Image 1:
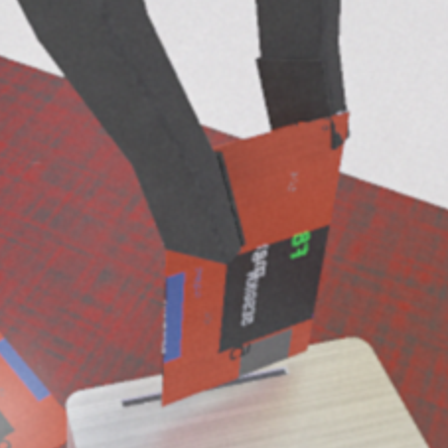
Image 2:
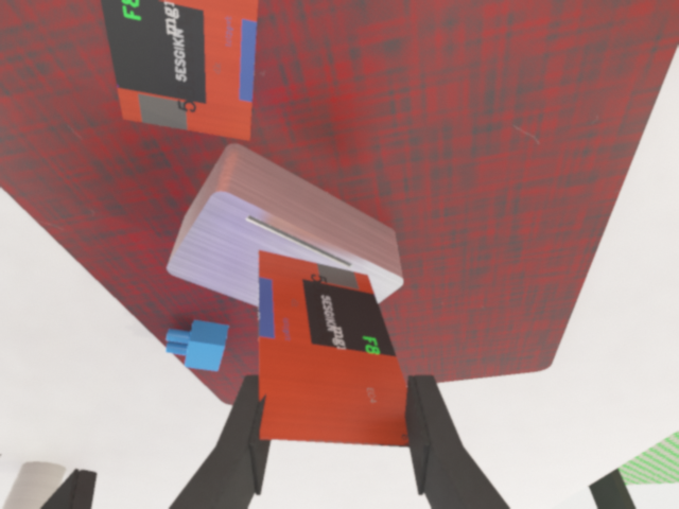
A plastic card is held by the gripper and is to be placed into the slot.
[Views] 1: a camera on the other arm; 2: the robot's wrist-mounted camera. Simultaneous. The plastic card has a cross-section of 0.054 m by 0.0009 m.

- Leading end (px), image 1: (236, 377)
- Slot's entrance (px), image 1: (205, 386)
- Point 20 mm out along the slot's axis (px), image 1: (213, 351)
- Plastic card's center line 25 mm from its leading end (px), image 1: (243, 317)
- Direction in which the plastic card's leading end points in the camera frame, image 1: [0.04, 0.81, 0.59]
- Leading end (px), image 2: (315, 263)
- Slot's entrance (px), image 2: (303, 243)
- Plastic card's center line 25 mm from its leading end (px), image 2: (322, 300)
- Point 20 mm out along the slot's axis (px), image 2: (301, 277)
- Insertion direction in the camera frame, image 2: [-0.03, -0.73, 0.68]
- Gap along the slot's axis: 6 mm
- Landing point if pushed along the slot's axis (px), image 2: (316, 253)
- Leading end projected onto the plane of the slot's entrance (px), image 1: (233, 387)
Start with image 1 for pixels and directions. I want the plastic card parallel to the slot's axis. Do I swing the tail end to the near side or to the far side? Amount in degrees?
11° to the near side
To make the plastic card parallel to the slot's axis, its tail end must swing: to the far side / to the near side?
Near side
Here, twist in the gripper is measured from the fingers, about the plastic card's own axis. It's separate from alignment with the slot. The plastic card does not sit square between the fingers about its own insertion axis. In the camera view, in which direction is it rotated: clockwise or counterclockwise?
Clockwise
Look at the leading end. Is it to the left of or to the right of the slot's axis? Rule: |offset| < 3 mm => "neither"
Right
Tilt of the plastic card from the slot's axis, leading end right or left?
Right
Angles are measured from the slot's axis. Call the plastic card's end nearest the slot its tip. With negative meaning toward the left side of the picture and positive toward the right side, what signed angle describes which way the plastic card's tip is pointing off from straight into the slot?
+6°
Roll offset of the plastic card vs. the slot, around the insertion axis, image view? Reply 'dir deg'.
ccw 12
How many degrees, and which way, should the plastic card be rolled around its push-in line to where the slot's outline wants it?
12° clockwise.
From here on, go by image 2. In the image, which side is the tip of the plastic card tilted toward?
Left
